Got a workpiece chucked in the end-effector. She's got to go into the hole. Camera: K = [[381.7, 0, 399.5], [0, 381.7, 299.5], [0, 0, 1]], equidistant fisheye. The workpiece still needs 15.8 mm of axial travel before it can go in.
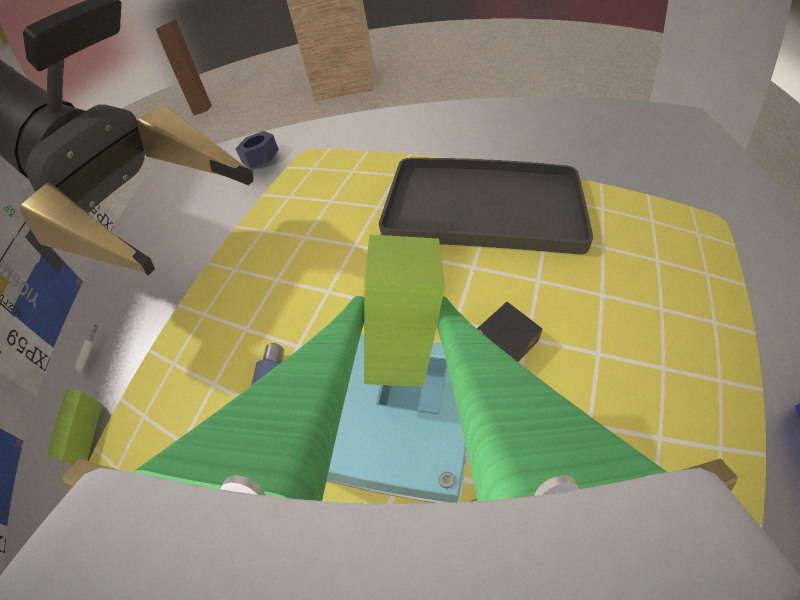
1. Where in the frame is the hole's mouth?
(413, 380)
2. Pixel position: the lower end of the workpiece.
(394, 361)
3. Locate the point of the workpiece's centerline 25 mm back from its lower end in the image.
(398, 320)
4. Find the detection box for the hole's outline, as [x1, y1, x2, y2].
[377, 351, 446, 412]
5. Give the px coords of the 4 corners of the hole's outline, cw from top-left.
(390, 351), (446, 357), (437, 412), (377, 403)
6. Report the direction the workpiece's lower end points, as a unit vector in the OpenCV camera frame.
[-0.07, 0.71, 0.70]
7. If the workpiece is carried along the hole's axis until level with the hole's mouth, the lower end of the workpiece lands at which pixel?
(399, 377)
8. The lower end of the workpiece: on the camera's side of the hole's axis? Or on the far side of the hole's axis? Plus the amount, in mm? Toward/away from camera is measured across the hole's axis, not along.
3.3 mm to the far side
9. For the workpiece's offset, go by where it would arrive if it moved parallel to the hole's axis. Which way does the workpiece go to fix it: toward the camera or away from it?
Toward the camera, 3.3 mm.
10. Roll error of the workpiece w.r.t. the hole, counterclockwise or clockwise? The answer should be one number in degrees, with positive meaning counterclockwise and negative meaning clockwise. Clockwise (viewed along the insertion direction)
12.1
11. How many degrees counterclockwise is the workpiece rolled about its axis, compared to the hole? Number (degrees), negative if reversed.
12.1
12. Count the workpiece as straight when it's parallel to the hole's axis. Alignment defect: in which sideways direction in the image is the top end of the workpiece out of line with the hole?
Right
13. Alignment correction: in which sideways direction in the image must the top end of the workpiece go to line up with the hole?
Left
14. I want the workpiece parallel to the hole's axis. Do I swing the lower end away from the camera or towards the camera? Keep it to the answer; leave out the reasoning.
Away
